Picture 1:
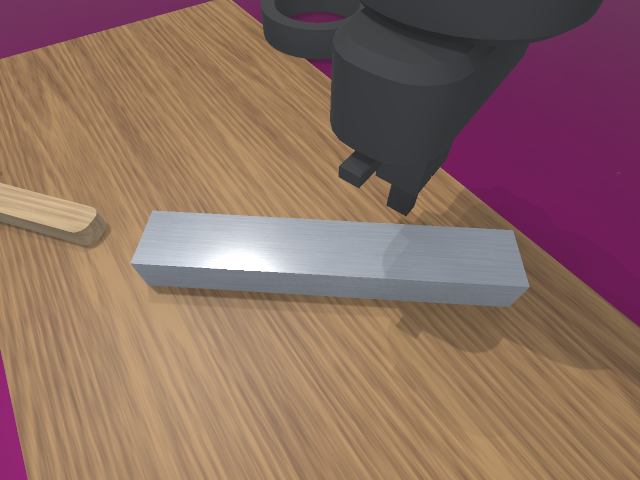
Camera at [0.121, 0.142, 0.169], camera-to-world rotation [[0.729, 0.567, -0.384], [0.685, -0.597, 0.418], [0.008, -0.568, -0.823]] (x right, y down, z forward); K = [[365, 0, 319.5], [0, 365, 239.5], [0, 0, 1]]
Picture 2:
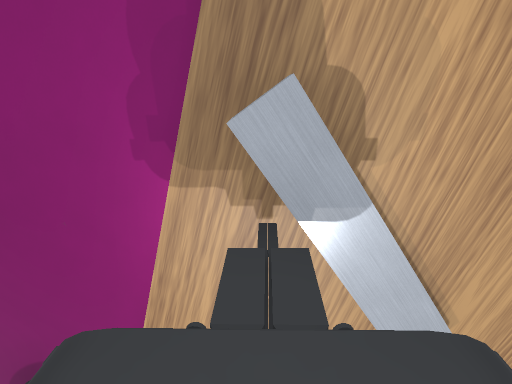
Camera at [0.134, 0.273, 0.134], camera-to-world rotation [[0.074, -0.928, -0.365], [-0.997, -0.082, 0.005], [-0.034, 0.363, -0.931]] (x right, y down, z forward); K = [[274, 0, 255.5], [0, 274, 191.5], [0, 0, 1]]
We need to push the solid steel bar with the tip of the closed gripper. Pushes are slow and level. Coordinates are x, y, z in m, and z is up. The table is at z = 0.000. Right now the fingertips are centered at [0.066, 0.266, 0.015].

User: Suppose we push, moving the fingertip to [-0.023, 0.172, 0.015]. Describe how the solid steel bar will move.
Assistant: It slides along with almost no turn.

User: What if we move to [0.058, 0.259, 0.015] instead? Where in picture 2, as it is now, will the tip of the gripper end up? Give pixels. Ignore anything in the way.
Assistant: [280, 248]
